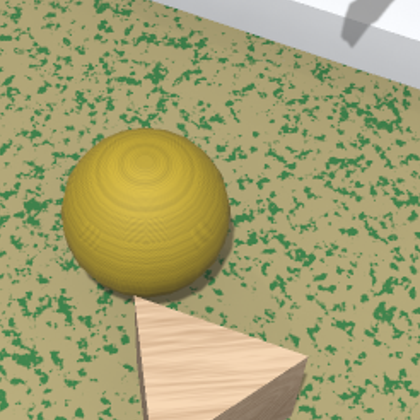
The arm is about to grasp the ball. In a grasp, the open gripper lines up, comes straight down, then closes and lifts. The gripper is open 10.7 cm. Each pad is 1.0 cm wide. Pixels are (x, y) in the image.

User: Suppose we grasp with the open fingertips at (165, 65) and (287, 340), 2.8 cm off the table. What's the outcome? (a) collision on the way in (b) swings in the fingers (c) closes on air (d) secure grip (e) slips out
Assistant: e
